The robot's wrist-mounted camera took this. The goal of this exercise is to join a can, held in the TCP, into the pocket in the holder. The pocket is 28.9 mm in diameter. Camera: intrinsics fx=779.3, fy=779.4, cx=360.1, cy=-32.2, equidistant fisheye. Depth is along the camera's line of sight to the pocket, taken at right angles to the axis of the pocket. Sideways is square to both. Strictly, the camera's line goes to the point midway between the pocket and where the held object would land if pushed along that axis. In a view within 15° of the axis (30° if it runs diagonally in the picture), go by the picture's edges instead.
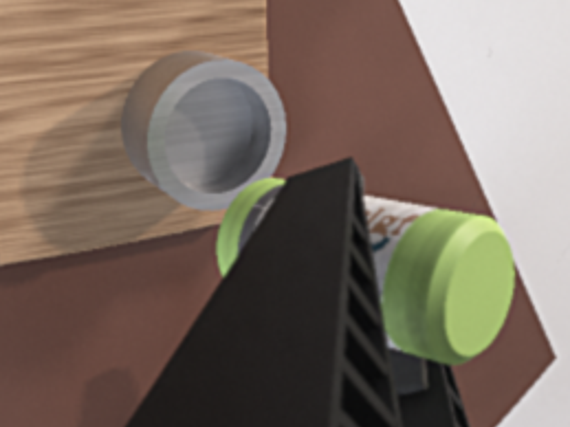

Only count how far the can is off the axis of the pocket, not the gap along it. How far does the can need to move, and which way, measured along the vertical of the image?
15 mm toward the top

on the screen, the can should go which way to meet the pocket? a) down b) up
b

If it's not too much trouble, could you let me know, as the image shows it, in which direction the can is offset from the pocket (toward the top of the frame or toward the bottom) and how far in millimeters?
Toward the bottom of the frame, 15 mm

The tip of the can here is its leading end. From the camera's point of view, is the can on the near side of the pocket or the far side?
The near side.

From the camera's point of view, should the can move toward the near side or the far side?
Toward the far side.

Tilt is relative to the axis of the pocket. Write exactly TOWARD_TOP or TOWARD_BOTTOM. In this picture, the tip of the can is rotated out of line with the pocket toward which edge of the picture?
TOWARD_BOTTOM

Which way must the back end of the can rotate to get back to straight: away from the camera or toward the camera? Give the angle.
Toward the camera, 9°

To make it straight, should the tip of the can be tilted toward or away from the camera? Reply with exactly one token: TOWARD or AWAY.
AWAY

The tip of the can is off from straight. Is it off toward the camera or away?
toward
